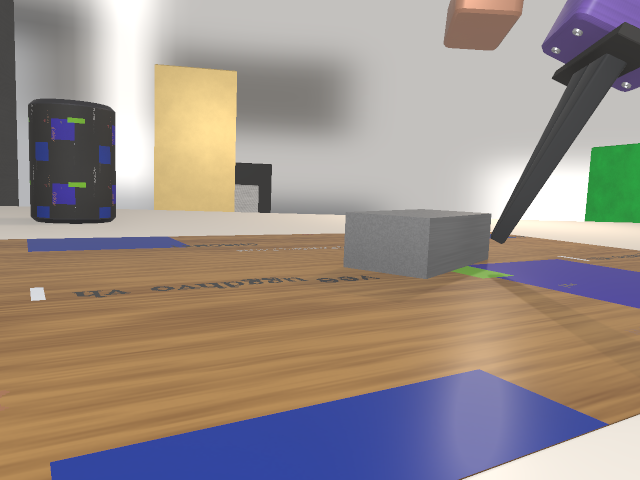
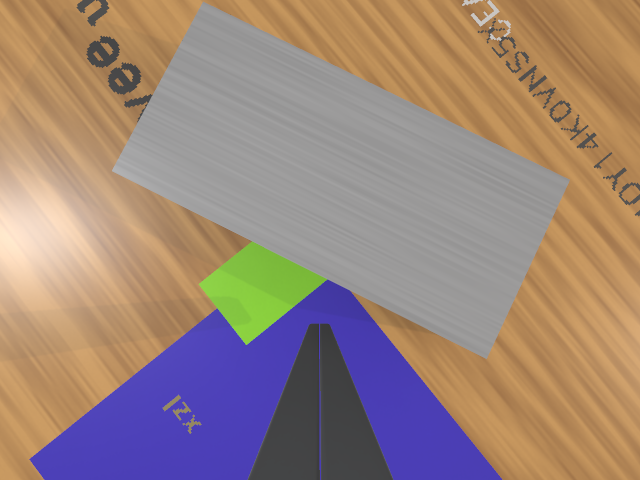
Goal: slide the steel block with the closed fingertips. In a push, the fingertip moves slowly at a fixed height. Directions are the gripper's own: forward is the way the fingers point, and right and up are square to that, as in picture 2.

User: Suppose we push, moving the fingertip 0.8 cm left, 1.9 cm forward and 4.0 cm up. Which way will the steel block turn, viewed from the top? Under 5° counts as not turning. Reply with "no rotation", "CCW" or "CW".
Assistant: CW
